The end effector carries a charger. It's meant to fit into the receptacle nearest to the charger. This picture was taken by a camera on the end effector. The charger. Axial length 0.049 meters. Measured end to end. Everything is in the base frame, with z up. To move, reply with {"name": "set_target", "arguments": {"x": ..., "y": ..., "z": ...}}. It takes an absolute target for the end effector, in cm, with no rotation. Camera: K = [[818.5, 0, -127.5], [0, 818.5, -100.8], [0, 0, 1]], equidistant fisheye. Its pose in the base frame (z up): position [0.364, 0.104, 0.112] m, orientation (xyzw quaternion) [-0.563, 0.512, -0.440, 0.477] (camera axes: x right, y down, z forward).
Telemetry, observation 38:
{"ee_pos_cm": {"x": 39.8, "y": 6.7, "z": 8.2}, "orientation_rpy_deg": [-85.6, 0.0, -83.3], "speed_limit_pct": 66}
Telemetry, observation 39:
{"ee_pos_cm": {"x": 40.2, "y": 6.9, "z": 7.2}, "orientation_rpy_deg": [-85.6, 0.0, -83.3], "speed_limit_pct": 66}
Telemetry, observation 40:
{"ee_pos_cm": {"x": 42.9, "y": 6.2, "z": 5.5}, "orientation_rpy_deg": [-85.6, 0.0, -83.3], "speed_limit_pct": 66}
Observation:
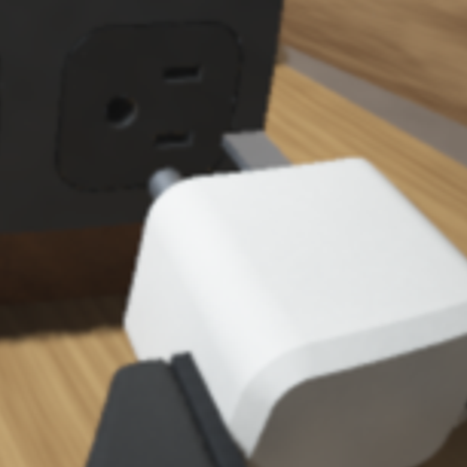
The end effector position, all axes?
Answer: {"x": 42.9, "y": 6.2, "z": 5.5}
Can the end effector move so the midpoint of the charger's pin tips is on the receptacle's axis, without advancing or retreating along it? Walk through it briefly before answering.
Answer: Now at {"x": 42.9, "y": 6.2, "z": 5.5}
Move by {"x": 0.0, "y": -0.4, "z": -0.2}
x: 42.9 + 0.0 = 42.9
y: 6.2 - 0.4 = 5.8
z: 5.5 - 0.2 = 5.3
Answer: {"name": "set_target", "arguments": {"x": 42.9, "y": 5.8, "z": 5.3}}
